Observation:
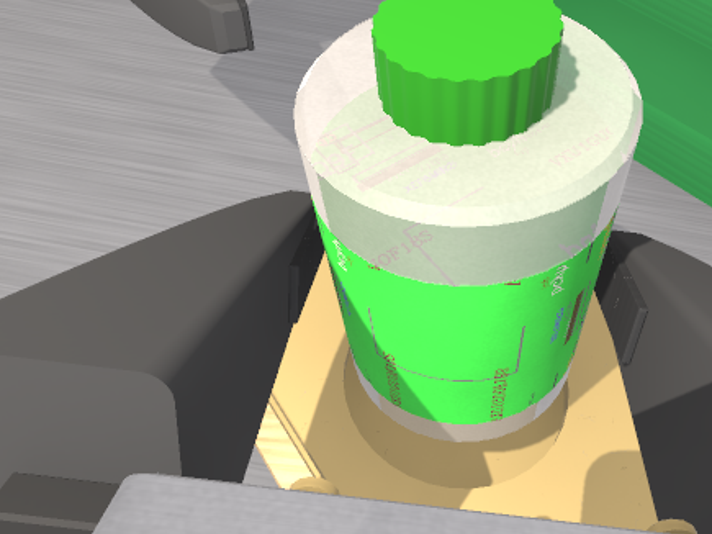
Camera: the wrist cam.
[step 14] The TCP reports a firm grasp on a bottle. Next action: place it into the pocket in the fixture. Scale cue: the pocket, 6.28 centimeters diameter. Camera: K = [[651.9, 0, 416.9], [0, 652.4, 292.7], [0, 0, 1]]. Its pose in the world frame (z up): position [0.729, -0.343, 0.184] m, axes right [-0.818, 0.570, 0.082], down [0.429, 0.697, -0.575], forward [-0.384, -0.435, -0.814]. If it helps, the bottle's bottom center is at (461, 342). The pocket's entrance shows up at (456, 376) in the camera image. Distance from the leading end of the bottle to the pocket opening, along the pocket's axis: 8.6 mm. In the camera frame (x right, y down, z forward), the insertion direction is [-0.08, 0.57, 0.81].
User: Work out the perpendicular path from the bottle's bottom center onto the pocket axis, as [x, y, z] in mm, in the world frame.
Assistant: [3.6, 4.7, 0.0]

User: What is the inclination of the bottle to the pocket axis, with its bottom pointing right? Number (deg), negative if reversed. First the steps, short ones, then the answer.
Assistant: Bottom at (461, 342)
50 mm back along its center line: (463, 219)
If it were straight, that would be at (493, 220)
The difference has a component of 29.6 px left
At about 4.77 px/mm, that's 29.6 / 4.77 = 6.2 mm
Its upper end leans asin(6.2 / 50) = 7° that way, so its bottom points right
=> 7

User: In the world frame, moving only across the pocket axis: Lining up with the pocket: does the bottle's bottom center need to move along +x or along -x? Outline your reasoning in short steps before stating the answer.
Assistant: Move right ≈ 1.3 mm, along [-0.64, 0.77, 0.00]
Move to the far side ≈ -5.8 mm, along [-0.77, -0.64, 0.00]
x: 1.3 × -0.64 + -5.8 × -0.77 = 3.6 mm
=> +x

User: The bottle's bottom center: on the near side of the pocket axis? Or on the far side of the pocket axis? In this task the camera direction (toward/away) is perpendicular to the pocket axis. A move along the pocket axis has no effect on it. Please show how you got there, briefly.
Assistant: Bottom at (461, 342), pocket at (456, 376)
Gap along the axis ≈ 8.6 mm
Pushed straight in, it lands at (457, 358)
Its miss has a component of 18.1 px to the far side
Scale that way ≈ 3.11 px/mm
Offset = 18.1 / 3.11 = 5.8 mm
=> Far side

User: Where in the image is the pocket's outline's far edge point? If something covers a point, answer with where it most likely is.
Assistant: (480, 289)

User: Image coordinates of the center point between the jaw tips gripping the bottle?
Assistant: (462, 235)

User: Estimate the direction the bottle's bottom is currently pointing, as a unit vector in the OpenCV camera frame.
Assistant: [0.05, 0.58, 0.81]
